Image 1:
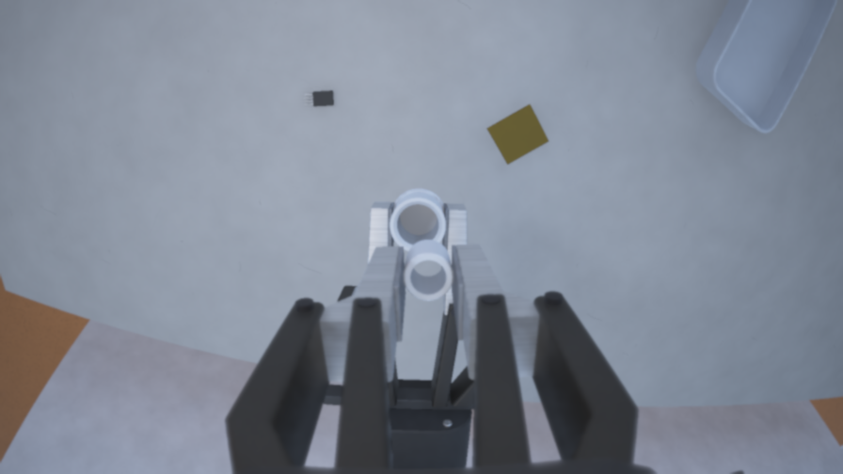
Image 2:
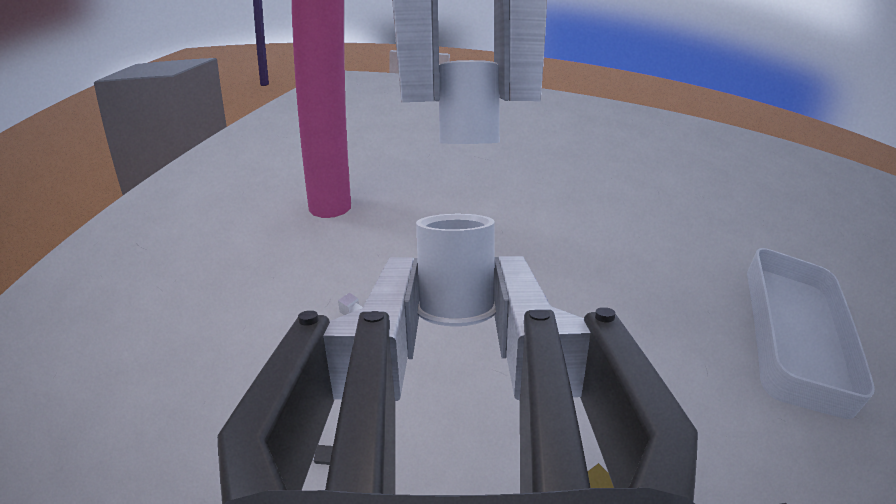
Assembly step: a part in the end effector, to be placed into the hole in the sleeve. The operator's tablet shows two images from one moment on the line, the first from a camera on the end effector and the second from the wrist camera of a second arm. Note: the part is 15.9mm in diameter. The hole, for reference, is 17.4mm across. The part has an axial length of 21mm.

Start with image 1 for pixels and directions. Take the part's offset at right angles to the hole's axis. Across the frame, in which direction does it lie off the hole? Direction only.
right

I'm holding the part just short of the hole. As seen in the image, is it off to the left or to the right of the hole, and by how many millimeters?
To the right, 4.0 mm

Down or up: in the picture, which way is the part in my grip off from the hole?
down

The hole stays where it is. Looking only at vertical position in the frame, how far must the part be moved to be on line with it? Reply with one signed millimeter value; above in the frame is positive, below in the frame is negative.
+9.0 mm
